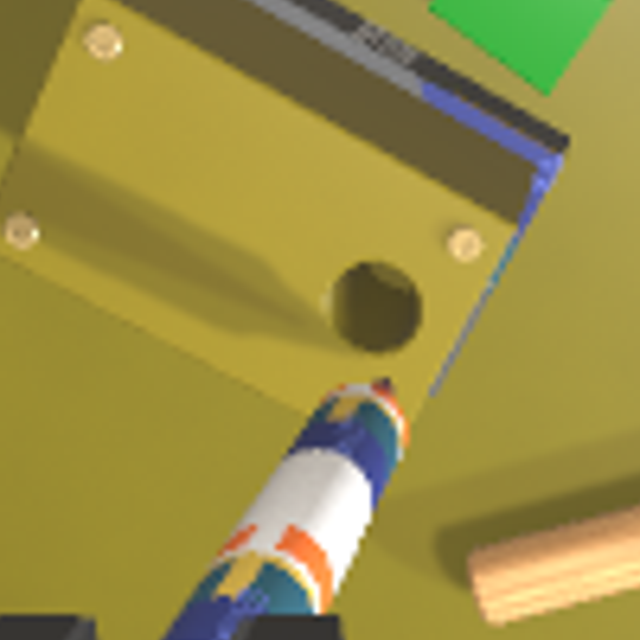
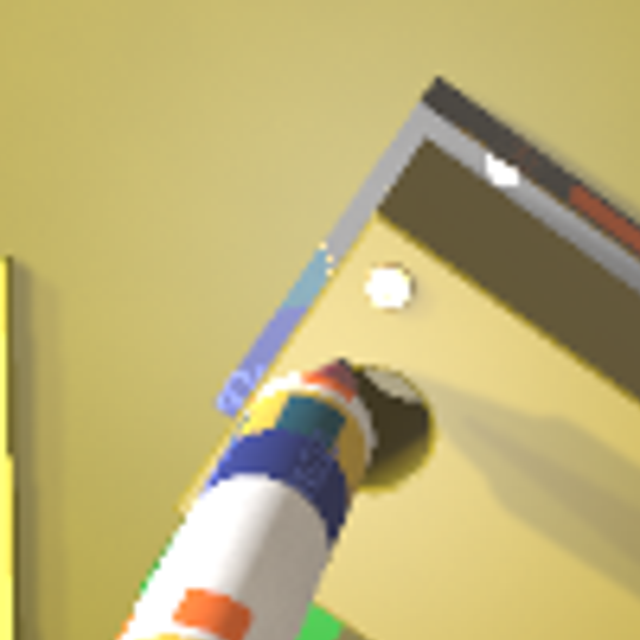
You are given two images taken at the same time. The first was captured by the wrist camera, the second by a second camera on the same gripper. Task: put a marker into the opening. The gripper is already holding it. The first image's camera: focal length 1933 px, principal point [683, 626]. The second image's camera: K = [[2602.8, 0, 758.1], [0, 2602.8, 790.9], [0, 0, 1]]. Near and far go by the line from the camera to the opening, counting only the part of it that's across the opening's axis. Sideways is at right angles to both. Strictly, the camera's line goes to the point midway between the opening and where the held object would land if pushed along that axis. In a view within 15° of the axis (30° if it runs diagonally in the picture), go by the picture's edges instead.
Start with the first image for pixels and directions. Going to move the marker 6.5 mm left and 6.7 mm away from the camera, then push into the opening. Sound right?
Not yet. That move goes the wrong way. Shift the marker 6.5 mm left and 6.7 mm towards the camera. Then push it straight in.
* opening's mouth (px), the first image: [373, 308]
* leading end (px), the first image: [387, 382]
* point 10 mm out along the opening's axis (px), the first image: [363, 327]
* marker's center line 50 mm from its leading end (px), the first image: [325, 490]
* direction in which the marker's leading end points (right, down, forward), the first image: [0.01, -0.38, 0.93]
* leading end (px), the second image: [344, 363]
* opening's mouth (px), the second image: [370, 430]
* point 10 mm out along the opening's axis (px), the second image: [357, 457]
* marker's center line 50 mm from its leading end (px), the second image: [263, 529]
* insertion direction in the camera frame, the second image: [0.00, -0.40, 0.91]
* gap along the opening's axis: 6.7 mm
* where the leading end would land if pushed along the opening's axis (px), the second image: [353, 347]
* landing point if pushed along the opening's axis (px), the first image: [393, 368]
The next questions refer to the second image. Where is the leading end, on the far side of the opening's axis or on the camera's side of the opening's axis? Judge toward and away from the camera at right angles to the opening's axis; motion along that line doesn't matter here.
camera's side
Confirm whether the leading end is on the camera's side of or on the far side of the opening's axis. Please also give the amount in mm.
camera's side, 7.3 mm
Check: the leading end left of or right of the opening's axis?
left
